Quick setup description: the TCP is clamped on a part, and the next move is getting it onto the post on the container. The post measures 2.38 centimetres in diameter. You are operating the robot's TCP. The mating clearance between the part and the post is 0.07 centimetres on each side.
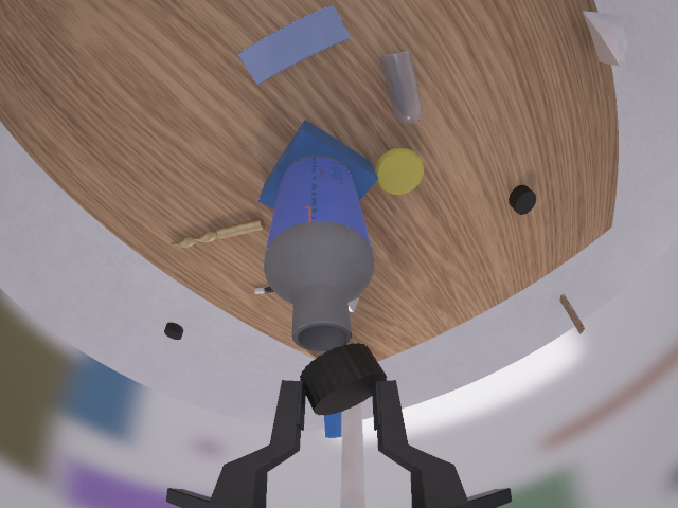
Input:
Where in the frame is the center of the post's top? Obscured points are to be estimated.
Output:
[322, 338]
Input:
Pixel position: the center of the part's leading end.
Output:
[335, 366]
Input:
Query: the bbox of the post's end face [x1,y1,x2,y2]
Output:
[293, 322, 350, 351]
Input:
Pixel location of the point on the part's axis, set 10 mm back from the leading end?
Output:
[346, 387]
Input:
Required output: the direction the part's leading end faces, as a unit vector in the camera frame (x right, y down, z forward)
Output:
[-0.42, -0.57, 0.70]
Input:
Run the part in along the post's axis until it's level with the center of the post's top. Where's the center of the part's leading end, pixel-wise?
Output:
[333, 346]
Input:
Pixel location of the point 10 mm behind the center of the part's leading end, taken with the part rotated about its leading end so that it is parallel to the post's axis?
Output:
[337, 389]
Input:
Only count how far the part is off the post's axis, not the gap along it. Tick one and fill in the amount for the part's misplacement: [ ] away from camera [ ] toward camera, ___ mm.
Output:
Away from camera, 7.0 mm
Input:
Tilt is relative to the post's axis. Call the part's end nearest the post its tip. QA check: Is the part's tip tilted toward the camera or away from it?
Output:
The tip is tilted 3° away from the camera.
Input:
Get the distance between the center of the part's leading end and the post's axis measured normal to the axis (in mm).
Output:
8.4 mm
